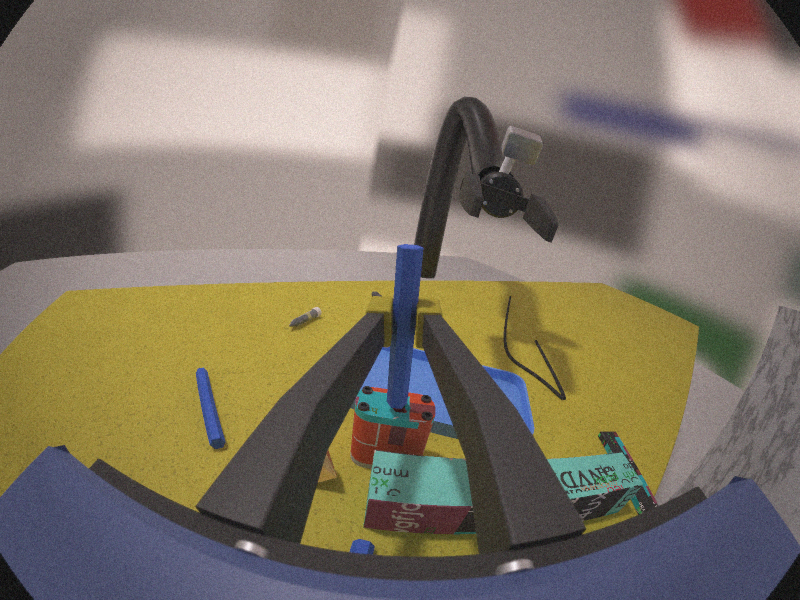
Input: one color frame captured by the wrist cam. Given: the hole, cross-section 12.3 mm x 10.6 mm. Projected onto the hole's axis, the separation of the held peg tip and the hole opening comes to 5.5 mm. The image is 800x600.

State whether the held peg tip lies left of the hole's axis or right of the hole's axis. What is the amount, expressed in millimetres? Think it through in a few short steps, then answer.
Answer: Tip at (396, 403), hole at (400, 406)
Gap along the axis ≈ 5.5 mm
Pushed straight in, it lands at (395, 410)
Its miss has a component of 4.5 px left
Scale that way ≈ 1.75 px/mm
Offset = 4.5 / 1.75 = 2.6 mm
Answer: left, 2.6 mm
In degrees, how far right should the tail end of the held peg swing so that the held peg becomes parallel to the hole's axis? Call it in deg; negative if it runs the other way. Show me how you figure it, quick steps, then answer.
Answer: Tip at (396, 403)
50 mm back along its center line: (403, 322)
If it were straight, that would be at (412, 322)
The difference has a component of 8.5 px left
At about 2.09 px/mm, that's 8.5 / 2.09 = 4.1 mm
Its tail end leans asin(4.1 / 50) = 5° that way, so its tip points right
Answer: 5
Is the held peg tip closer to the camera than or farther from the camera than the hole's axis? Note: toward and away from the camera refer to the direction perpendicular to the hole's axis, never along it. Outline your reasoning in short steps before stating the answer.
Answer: Tip at (396, 403), hole at (400, 406)
Gap along the axis ≈ 5.5 mm
Pushed straight in, it lands at (395, 410)
Its miss has a component of 4.7 px closer to the camera
Scale that way ≈ 1.09 px/mm
Offset = 4.7 / 1.09 = 4.3 mm
Answer: closer
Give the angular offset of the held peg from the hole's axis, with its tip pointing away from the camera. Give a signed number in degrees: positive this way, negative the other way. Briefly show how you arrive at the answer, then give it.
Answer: Tip at (396, 403)
50 mm back along its center line: (403, 322)
If it were straight, that would be at (412, 322)
The difference has a component of 1.5 px closer to the camera
At about 0.82 px/mm, that's 1.5 / 0.82 = 1.8 mm
Its tail end leans asin(1.8 / 50) = 2° that way, so its tip points farther from the camera
Answer: 2
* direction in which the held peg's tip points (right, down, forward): [-0.07, 0.93, 0.35]
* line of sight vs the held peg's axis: 49 degrees
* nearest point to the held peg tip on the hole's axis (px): (402, 399)
